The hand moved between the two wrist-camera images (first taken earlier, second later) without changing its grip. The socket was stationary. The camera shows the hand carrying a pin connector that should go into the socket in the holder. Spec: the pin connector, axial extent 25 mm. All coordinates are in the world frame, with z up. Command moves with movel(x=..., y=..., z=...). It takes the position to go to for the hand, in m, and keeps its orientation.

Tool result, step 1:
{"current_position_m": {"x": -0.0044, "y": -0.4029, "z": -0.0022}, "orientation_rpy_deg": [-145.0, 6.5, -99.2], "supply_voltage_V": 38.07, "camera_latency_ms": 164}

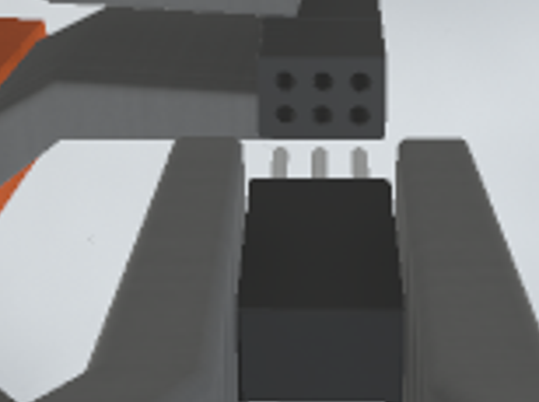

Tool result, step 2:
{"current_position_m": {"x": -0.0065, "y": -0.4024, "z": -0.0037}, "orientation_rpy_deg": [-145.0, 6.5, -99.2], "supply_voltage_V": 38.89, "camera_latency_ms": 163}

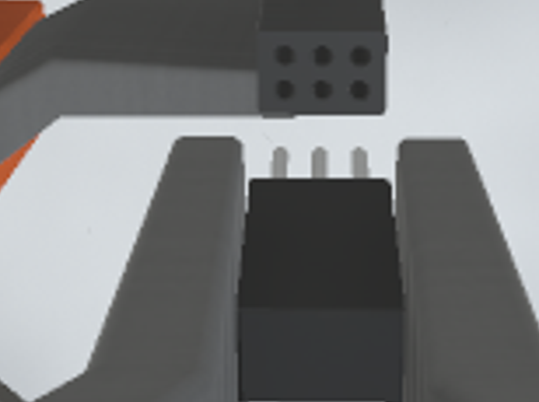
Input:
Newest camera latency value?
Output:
163 ms
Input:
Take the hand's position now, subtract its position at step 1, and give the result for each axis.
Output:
{"x": -0.0021, "y": 0.0005, "z": -0.0015}
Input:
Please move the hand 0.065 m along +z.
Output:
movel(x=-0.0065, y=-0.4024, z=0.0613)
